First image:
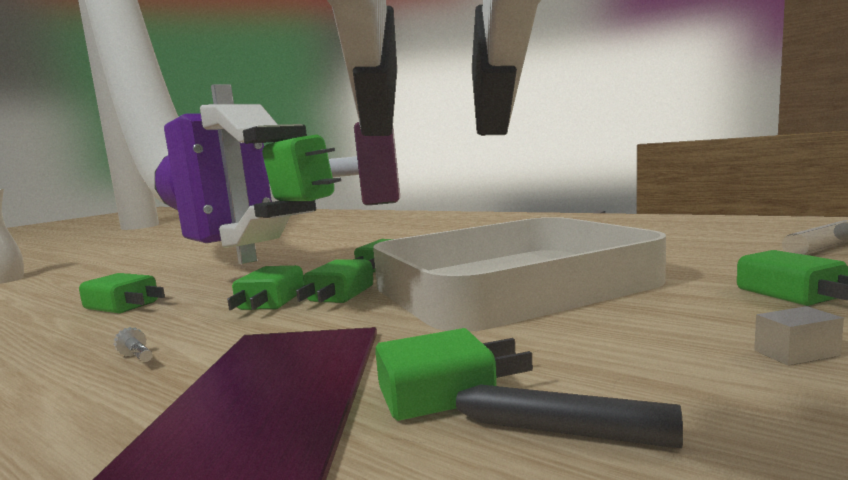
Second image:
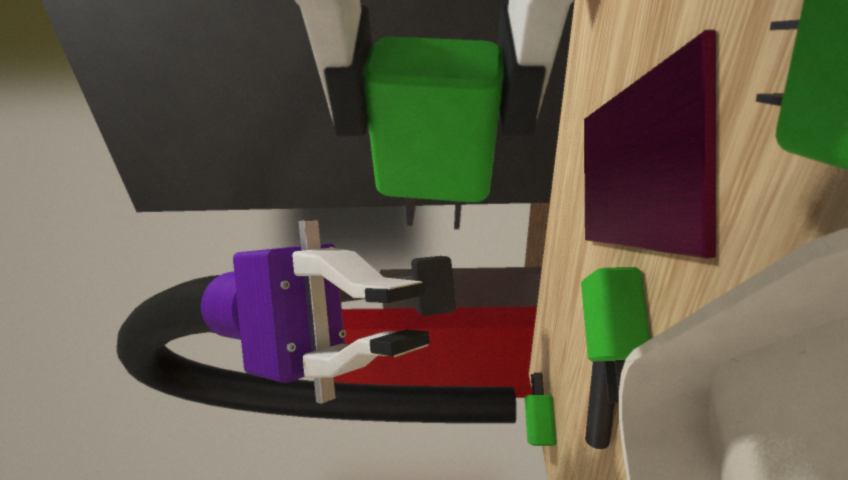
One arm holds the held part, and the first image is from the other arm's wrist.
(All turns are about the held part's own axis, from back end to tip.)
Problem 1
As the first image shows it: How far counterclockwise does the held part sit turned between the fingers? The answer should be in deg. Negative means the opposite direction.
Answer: 6
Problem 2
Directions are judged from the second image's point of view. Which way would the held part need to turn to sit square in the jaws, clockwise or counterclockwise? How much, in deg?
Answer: Counterclockwise, 6°
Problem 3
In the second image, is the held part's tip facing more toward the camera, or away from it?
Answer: Away
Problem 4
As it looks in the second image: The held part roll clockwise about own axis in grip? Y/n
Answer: Yes
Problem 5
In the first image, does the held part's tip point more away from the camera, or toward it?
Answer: Toward
